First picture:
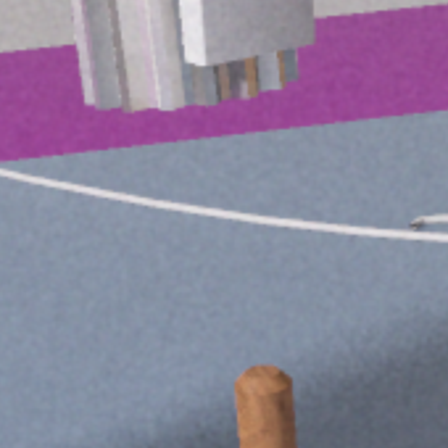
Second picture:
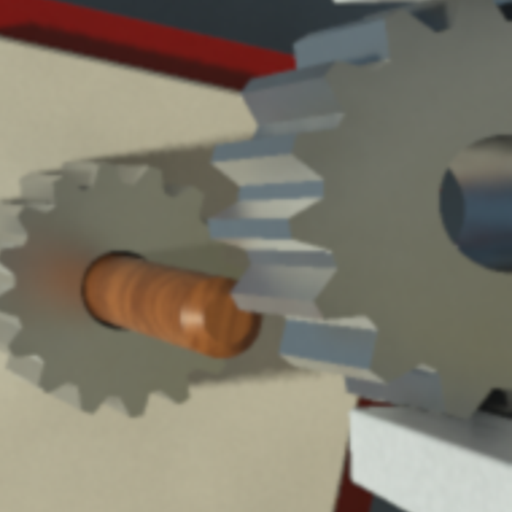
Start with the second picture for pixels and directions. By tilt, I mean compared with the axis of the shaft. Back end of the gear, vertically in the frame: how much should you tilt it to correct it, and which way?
3°, down
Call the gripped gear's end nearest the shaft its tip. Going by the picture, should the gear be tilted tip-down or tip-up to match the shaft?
tip-up
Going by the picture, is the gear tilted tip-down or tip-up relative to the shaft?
tip-down
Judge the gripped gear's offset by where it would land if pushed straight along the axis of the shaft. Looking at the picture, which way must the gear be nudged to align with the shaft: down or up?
Down
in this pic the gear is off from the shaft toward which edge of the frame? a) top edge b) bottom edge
a
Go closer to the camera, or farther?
Farther.
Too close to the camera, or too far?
Too close.
